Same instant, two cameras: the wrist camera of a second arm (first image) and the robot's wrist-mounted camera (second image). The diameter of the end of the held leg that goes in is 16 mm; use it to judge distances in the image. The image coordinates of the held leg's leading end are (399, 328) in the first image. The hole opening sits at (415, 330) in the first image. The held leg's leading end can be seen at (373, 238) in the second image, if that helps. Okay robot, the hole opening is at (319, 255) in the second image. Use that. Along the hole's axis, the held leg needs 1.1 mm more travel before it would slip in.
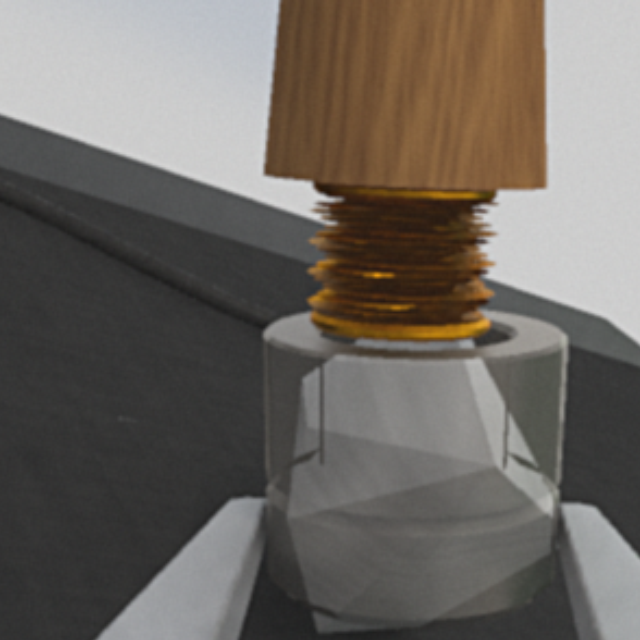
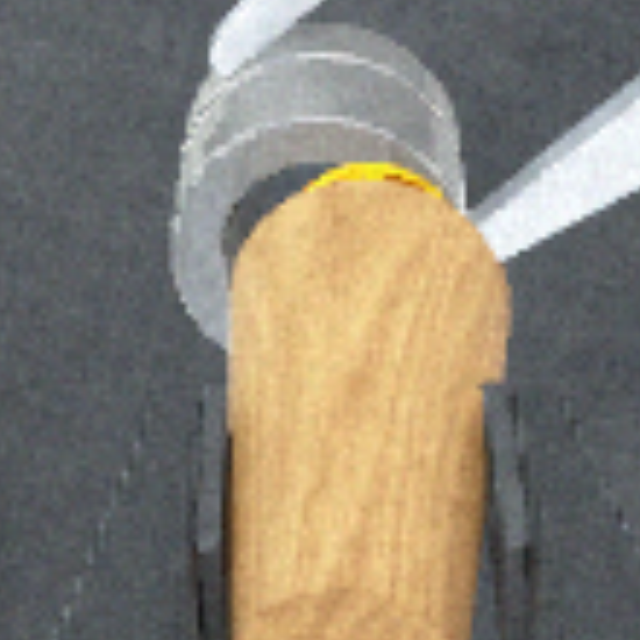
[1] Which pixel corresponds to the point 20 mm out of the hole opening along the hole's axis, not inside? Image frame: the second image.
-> (316, 371)

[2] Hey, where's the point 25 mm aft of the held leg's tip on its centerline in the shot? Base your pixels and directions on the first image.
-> (412, 15)

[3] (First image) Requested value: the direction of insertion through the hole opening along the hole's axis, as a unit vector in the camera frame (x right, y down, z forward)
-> [-0.02, 0.95, 0.32]

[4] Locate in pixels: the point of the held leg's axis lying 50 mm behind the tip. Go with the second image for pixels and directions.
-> (352, 574)

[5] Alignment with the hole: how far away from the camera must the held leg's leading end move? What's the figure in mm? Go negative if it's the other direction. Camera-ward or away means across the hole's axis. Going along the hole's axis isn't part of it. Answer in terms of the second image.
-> 2

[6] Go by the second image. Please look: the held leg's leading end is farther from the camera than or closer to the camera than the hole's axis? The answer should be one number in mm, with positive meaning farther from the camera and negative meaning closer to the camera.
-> -2

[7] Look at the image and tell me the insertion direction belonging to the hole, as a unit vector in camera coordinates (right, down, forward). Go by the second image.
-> [0.11, -0.28, 0.95]

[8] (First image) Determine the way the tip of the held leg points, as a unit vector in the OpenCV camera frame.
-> [-0.04, 0.96, 0.29]

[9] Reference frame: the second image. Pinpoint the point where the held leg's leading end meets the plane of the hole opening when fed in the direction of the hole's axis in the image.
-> (373, 232)

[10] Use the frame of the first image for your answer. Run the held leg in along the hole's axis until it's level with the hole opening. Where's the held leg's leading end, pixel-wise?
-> (399, 340)

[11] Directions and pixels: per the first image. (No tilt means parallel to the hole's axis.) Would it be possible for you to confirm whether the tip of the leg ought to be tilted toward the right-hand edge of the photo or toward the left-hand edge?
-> It ought to be tilted toward the right-hand edge.

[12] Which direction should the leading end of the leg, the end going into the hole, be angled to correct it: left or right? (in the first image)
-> right
